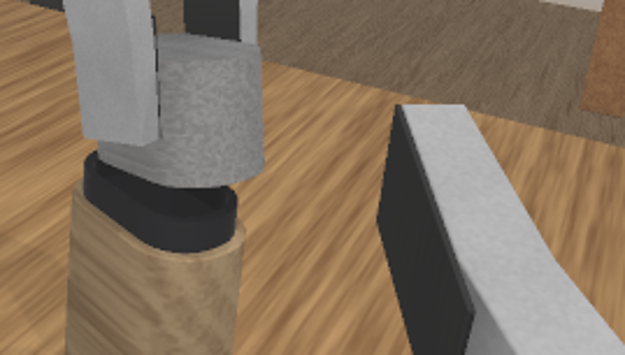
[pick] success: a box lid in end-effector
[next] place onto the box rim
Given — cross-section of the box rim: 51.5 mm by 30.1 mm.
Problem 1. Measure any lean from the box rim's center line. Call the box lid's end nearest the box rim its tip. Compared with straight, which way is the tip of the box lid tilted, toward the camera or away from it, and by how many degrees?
Toward the camera, 9°
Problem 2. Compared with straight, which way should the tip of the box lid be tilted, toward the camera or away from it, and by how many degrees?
Away from the camera, 9°
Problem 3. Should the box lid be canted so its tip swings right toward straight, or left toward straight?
Left
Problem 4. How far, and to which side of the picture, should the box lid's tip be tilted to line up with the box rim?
7° to the left
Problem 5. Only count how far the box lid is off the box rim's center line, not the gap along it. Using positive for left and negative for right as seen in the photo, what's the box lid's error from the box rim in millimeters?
-5 mm
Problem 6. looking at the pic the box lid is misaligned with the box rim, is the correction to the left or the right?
to the left
